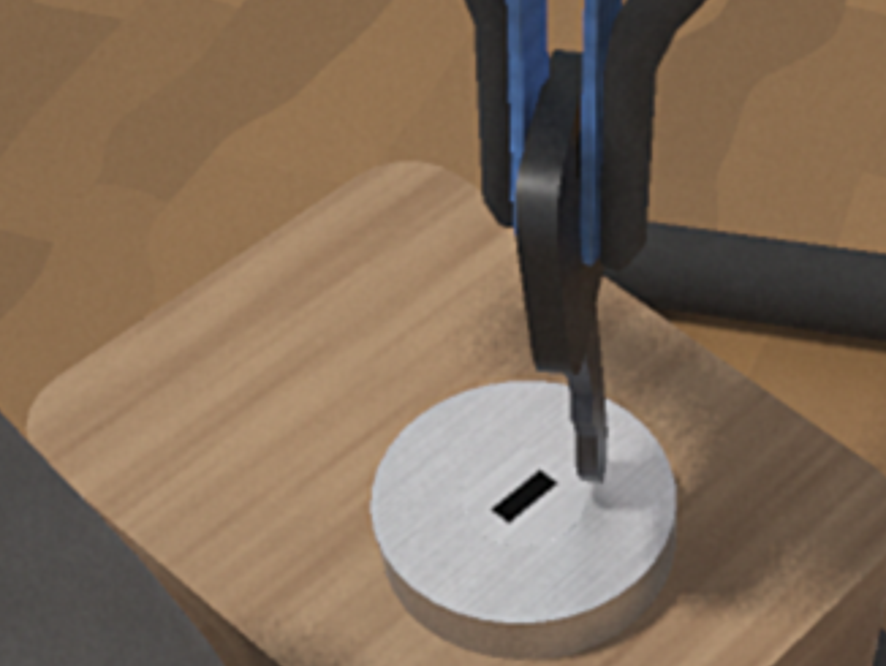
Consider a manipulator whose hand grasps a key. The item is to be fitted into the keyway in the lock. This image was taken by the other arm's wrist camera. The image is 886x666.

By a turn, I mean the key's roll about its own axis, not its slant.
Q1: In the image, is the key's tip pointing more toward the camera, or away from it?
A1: away
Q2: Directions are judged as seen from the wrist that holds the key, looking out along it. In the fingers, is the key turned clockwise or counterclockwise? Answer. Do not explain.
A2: counterclockwise
